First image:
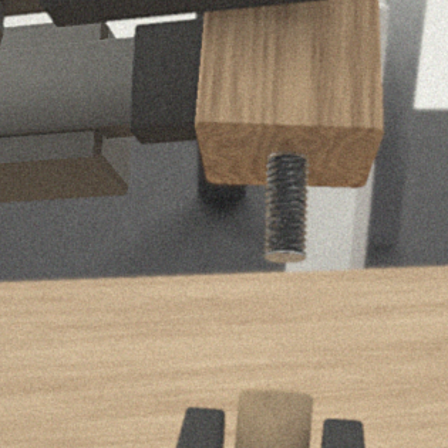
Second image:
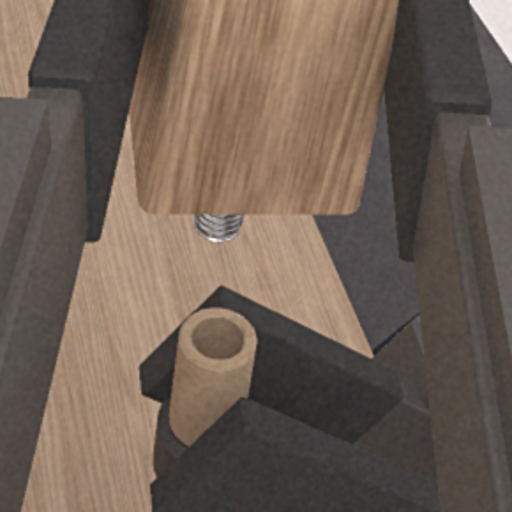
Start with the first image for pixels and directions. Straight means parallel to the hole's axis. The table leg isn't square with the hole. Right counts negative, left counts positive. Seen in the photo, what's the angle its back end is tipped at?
3°
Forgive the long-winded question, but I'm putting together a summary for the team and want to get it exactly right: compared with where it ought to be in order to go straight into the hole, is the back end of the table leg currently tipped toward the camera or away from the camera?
Toward
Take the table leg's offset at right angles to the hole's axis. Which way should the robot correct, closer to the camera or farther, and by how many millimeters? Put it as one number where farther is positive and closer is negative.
-2 mm
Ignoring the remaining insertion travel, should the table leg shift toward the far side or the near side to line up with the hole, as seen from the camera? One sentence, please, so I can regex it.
It should shift toward the near side.
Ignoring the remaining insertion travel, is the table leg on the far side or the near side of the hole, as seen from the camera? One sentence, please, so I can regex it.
It is on the far side.
